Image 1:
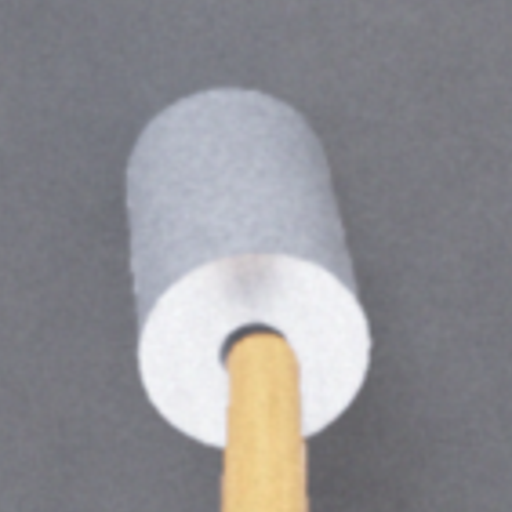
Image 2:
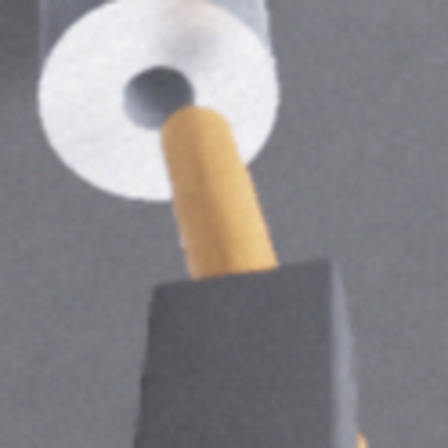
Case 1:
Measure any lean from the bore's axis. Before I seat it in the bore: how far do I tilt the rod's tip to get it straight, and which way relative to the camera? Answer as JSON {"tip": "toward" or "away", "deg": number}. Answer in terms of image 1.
{"tip": "toward", "deg": 6}
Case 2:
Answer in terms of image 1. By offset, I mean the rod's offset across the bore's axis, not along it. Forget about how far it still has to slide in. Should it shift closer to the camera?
No
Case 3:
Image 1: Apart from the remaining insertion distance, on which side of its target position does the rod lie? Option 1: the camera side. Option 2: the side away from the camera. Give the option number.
1
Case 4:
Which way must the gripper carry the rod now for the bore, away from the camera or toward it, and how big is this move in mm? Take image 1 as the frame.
Away from the camera, 2.8 mm.
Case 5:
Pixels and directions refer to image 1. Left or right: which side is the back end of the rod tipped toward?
Left
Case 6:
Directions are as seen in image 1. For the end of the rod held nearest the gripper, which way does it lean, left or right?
left
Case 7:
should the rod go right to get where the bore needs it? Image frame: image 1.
no
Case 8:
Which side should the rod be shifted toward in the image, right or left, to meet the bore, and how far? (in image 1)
Left, 0.7 mm
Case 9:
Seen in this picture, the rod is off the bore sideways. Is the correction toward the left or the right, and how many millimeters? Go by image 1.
Toward the left, 0.7 mm
